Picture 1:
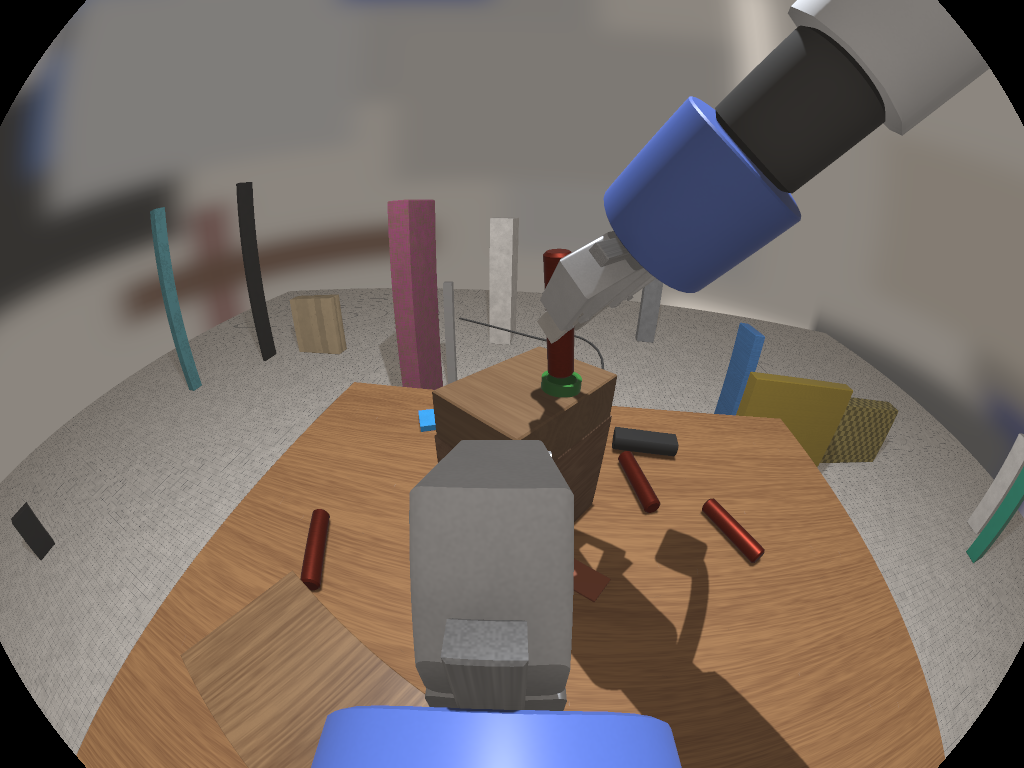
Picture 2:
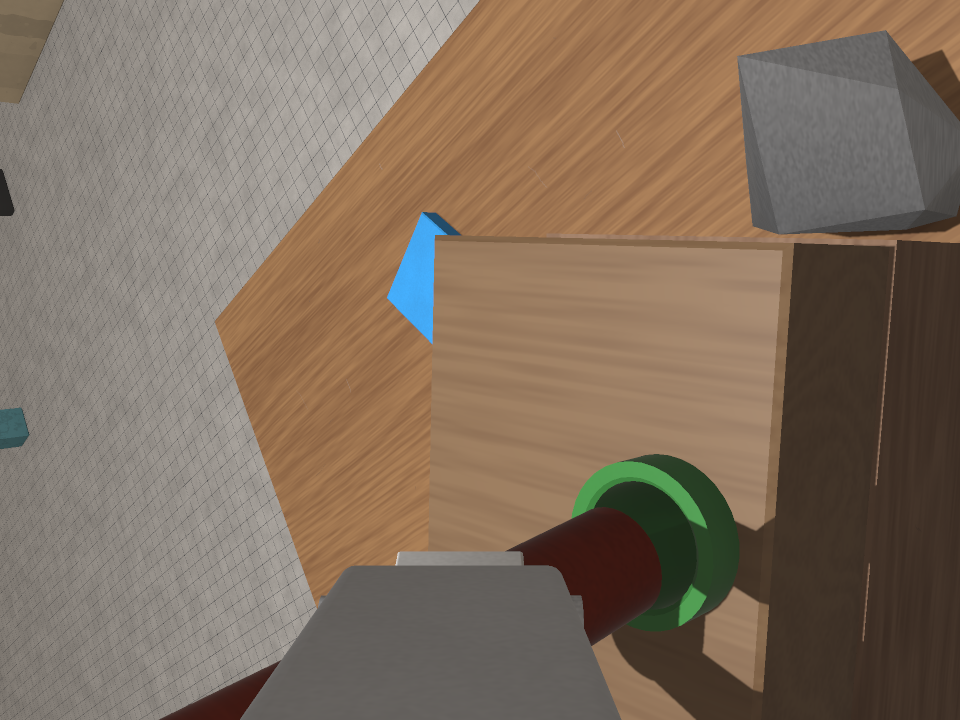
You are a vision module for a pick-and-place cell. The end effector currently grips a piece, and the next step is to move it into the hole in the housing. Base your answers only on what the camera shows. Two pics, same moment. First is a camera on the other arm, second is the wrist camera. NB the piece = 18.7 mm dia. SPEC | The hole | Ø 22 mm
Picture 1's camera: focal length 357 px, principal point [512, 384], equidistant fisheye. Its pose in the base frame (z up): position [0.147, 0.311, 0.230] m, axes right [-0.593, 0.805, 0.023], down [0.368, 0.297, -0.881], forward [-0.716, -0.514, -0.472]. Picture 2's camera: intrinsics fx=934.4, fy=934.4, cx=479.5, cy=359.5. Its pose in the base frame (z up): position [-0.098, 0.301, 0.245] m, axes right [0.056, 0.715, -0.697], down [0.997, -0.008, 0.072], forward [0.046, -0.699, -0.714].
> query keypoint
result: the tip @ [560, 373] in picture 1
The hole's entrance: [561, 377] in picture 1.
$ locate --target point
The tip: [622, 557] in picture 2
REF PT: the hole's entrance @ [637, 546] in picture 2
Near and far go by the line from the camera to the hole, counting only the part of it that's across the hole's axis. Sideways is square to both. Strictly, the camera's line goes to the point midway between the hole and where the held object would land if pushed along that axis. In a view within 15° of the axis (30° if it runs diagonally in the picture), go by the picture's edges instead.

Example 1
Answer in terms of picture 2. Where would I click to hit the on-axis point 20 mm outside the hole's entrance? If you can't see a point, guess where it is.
[562, 573]
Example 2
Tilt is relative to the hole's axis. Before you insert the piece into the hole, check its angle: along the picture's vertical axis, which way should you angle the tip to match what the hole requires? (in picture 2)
Down
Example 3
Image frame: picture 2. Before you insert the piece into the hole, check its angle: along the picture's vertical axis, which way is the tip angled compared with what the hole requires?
Up
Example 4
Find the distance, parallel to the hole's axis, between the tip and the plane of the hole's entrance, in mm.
3.7 mm
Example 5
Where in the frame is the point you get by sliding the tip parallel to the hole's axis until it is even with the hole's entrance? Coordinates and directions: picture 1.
[560, 377]
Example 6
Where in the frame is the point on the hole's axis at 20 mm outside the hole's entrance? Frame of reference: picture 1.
[564, 351]
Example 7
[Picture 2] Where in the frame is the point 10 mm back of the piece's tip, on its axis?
[584, 578]
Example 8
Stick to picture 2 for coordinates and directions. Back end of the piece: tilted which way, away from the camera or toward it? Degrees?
Away from the camera, 5°
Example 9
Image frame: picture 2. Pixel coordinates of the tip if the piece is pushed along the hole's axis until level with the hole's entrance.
[634, 552]
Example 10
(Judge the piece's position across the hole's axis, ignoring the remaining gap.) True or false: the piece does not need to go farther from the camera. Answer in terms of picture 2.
True
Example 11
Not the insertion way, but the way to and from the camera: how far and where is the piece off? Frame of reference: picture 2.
1.0 mm too far from the camera
